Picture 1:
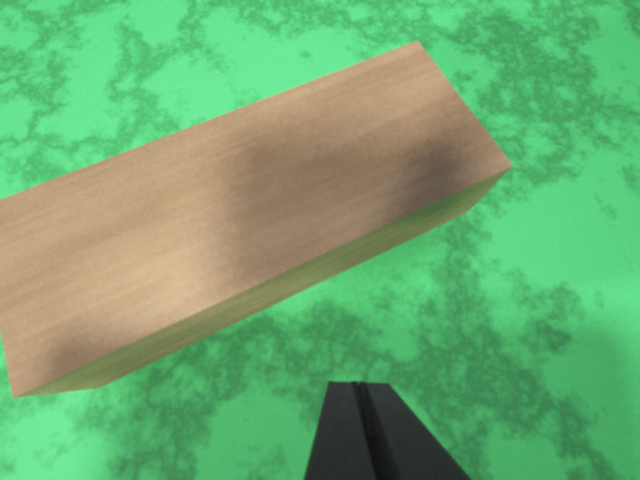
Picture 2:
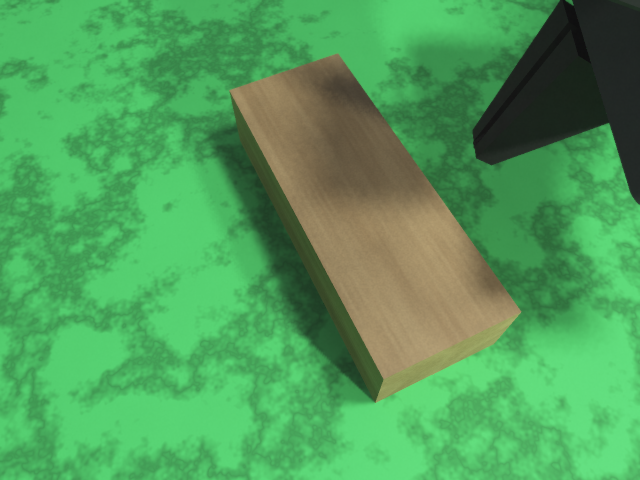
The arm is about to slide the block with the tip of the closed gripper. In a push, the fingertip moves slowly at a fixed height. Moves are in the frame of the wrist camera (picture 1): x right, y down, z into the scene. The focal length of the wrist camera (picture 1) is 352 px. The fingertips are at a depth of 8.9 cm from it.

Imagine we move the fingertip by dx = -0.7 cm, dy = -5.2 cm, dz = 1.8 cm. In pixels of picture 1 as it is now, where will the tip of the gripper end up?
(328, 197)

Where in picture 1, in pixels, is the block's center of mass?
(261, 210)

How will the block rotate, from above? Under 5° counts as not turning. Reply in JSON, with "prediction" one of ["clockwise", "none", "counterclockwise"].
{"prediction": "counterclockwise"}
